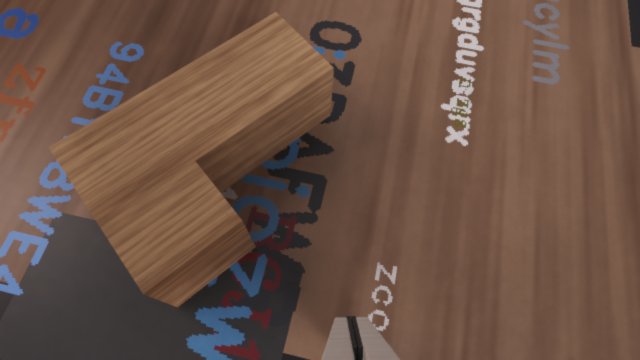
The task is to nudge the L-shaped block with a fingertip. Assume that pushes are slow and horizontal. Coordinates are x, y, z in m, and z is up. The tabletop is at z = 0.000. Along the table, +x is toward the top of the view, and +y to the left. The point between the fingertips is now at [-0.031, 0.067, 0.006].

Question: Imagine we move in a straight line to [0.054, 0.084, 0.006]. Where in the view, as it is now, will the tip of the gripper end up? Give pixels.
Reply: [296, 76]

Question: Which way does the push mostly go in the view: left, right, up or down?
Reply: up

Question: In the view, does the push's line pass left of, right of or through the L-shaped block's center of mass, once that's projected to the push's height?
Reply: Right of it

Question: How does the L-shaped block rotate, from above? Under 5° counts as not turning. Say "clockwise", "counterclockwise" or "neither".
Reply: counterclockwise
